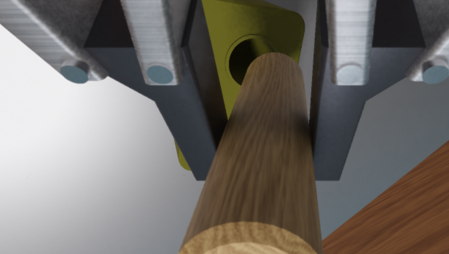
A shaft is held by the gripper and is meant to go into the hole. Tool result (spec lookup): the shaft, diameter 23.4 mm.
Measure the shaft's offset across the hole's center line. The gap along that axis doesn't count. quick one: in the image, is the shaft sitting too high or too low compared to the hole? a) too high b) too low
a

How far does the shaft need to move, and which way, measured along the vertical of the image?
1.0 mm toward the bottom

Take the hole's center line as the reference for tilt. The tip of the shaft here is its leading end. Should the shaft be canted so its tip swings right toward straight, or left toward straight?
Left
